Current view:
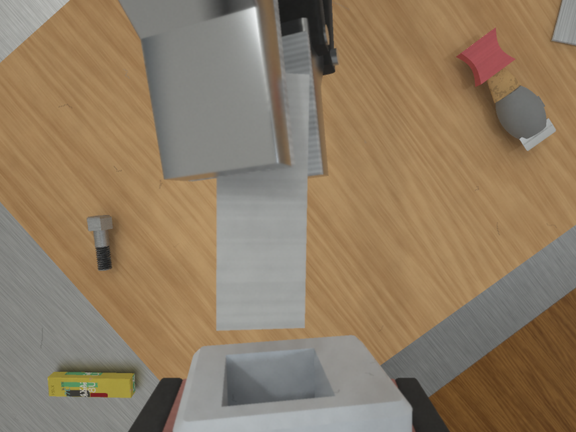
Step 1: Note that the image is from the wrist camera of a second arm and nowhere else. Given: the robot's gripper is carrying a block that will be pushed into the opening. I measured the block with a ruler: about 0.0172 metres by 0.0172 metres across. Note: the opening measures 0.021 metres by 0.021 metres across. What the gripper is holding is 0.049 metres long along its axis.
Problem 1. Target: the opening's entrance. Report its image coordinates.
(274, 373)
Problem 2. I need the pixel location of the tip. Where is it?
(258, 315)
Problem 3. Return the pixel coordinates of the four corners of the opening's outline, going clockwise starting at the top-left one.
(225, 354), (313, 348), (335, 396), (221, 406)
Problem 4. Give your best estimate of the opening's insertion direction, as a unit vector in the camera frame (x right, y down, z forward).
[0.02, 0.99, 0.10]
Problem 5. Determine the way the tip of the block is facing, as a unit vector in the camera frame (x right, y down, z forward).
[-0.02, 1.00, 0.07]
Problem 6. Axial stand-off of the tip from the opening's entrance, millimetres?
11 mm
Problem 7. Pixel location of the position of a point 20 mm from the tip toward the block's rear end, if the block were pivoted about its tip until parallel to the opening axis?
(256, 223)
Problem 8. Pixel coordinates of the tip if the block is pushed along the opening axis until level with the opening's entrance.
(260, 365)
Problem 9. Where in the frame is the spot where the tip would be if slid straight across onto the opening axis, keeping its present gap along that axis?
(273, 321)
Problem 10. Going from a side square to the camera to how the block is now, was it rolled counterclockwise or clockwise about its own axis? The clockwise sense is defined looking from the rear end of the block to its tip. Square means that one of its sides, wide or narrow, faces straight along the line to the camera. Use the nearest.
Counterclockwise
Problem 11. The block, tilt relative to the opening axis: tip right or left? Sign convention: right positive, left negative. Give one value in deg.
-2
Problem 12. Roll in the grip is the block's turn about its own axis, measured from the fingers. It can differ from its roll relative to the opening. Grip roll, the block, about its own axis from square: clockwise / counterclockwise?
Counterclockwise
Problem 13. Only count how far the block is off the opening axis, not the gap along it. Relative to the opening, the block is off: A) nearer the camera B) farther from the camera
B
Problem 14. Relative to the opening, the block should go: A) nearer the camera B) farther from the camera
A
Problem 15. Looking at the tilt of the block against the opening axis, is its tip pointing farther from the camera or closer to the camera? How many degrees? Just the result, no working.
2° closer
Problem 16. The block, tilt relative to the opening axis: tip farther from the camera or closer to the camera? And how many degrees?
2° closer
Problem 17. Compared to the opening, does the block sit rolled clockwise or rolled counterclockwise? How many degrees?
0°
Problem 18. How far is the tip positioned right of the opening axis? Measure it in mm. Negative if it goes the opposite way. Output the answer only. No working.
-3
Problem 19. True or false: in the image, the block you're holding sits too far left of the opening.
True
